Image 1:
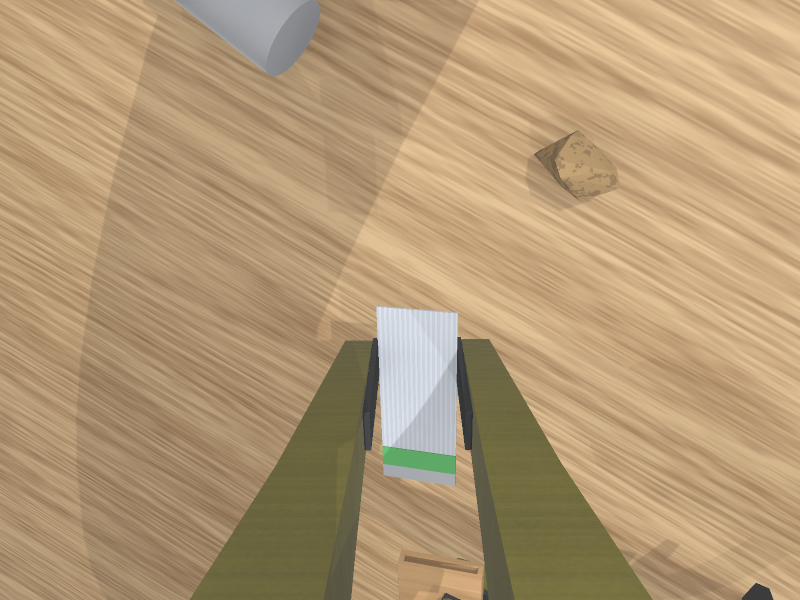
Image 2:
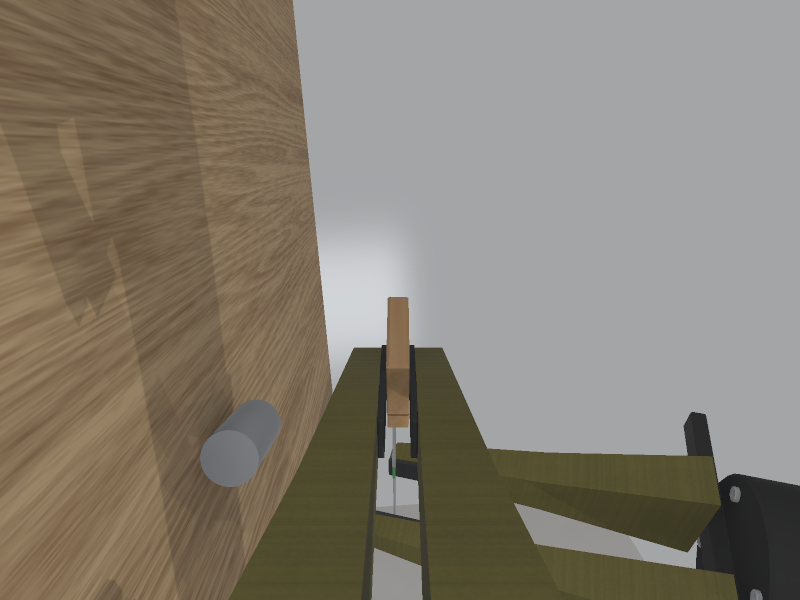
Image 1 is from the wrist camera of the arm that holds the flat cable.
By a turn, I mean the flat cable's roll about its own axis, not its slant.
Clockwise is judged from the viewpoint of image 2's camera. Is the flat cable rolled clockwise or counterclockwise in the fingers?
counterclockwise
